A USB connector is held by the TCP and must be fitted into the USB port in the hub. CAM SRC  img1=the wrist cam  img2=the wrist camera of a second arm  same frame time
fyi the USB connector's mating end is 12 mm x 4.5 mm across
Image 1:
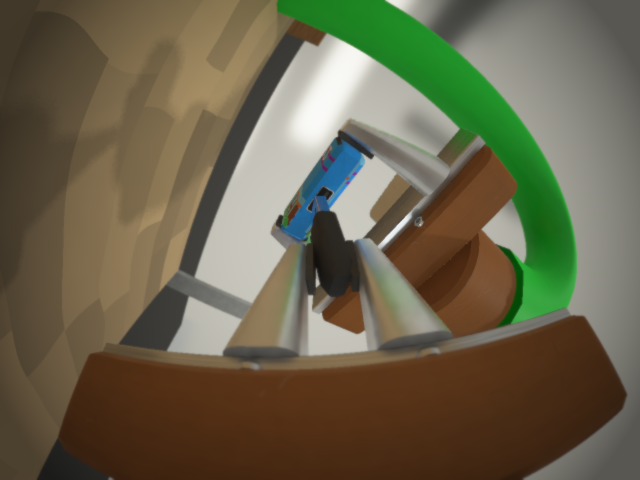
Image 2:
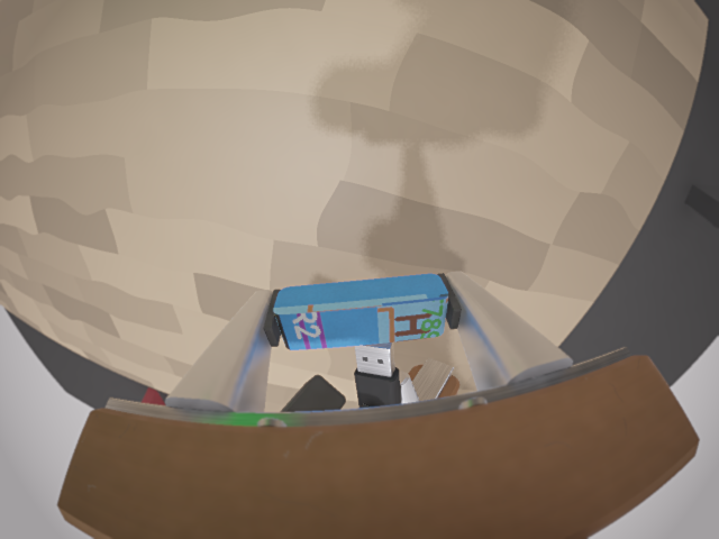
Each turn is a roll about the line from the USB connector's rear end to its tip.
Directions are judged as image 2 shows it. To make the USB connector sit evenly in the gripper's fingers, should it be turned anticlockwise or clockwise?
clockwise
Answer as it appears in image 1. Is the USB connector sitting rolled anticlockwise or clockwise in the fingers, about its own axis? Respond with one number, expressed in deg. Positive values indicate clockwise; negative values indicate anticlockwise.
15
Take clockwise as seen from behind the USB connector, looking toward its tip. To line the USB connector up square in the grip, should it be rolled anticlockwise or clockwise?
anticlockwise
